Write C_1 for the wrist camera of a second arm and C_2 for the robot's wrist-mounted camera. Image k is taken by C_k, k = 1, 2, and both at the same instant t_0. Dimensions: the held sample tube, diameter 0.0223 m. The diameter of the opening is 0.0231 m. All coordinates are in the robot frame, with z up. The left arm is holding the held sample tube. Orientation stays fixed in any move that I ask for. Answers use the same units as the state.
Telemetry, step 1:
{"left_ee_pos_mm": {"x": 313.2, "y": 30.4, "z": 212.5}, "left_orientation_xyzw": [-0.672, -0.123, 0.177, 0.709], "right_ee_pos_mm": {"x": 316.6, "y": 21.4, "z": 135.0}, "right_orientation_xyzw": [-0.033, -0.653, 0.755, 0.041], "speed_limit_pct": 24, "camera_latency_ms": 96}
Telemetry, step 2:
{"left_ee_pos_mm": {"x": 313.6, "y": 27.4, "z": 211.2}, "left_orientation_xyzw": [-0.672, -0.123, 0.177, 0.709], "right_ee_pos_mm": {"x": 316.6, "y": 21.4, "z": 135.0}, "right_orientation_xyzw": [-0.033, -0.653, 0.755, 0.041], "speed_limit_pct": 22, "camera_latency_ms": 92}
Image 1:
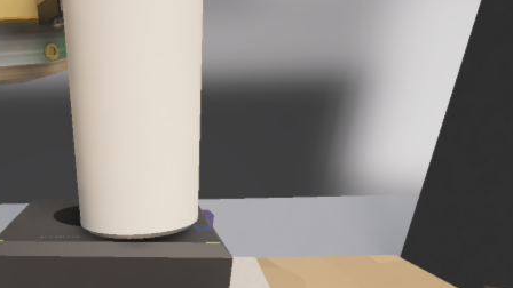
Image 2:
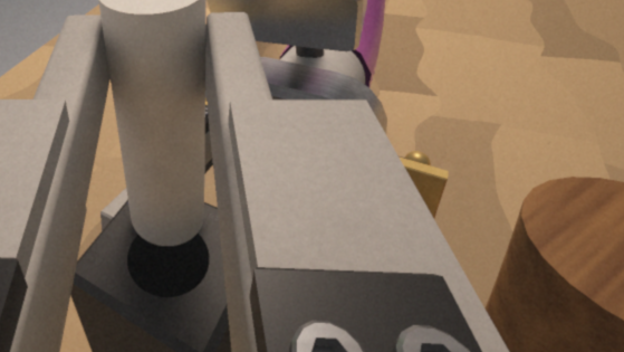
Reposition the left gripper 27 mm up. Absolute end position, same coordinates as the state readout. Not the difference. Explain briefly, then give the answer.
Now at {"x": 313.6, "y": 27.4, "z": 211.2}
Move by {"x": 0.0, "y": 0.0, "z": 27.0}
x: 313.6 + 0.0 = 313.6
y: 27.4 + 0.0 = 27.4
z: 211.2 + 27.0 = 238.2
Answer: {"x": 313.6, "y": 27.4, "z": 238.2}
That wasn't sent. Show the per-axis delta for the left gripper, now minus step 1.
{"x": 0.4, "y": -3.0, "z": -1.3}
